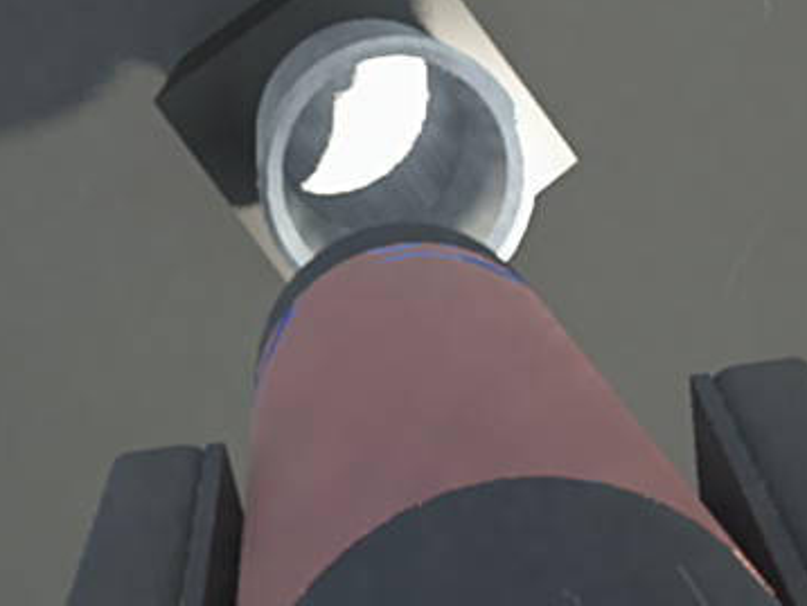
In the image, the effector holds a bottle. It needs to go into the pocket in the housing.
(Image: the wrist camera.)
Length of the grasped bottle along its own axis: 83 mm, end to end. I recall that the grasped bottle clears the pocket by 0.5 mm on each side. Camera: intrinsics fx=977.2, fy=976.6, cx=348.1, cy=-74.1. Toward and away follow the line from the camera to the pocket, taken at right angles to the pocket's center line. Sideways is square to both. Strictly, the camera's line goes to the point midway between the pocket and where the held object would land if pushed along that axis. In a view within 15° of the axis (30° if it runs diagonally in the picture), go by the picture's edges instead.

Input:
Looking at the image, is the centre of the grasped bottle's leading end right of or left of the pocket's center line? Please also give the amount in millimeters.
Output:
10 mm left
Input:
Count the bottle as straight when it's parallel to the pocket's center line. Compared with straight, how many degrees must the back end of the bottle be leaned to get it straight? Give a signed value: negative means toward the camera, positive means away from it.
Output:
+2°
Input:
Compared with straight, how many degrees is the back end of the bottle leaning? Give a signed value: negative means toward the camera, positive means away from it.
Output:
-2°
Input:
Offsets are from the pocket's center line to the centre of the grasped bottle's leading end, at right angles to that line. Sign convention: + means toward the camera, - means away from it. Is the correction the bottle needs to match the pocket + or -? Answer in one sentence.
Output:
The correction is +.
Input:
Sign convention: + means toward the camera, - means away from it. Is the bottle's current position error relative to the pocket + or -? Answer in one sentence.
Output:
The error is -.
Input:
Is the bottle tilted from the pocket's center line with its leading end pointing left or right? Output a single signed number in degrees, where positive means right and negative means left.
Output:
1
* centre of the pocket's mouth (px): (398, 175)
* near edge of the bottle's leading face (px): (346, 250)
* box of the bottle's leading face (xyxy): [274, 235, 530, 499]
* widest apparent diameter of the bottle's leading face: 264 px
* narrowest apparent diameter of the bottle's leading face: 253 px
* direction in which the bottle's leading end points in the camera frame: [-0.07, 0.05, 1.00]
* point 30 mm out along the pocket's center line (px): (438, 236)
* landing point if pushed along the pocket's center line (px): (368, 271)
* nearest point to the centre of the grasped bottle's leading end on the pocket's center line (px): (442, 242)
